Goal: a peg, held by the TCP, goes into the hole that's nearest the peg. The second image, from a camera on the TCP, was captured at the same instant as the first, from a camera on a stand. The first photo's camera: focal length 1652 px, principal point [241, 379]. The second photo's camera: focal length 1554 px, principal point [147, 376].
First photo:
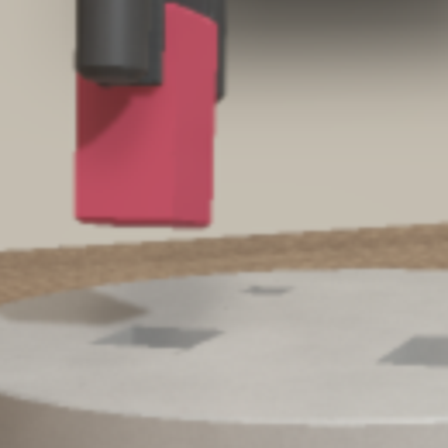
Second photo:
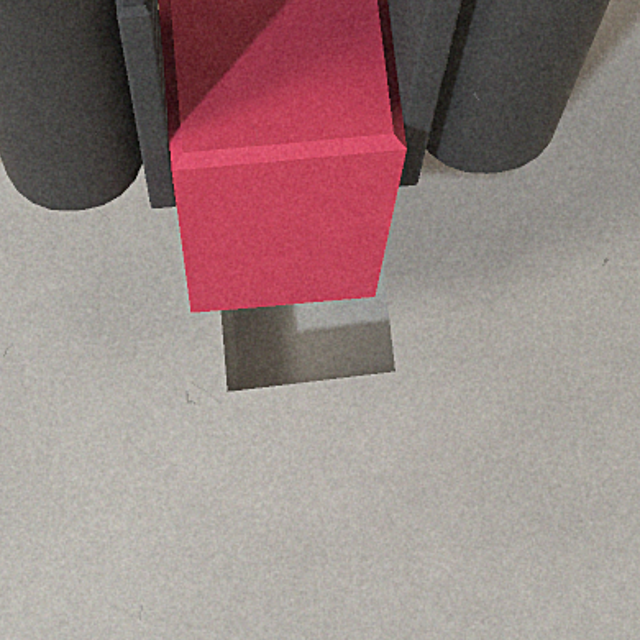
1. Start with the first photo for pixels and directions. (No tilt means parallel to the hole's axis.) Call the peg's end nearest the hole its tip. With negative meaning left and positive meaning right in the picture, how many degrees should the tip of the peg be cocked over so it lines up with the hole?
3.1°
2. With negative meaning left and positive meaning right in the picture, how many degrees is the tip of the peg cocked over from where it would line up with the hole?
-3.1°
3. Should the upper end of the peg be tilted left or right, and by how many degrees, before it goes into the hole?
Left, 3.1 degrees
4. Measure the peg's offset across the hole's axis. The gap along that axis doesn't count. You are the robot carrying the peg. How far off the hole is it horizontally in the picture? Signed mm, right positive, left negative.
-2.1 mm
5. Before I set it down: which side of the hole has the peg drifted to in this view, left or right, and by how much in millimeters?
Left, 2.1 millimeters
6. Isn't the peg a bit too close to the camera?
No
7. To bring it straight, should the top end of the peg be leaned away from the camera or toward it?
Lean it 8.2 degrees toward the camera.
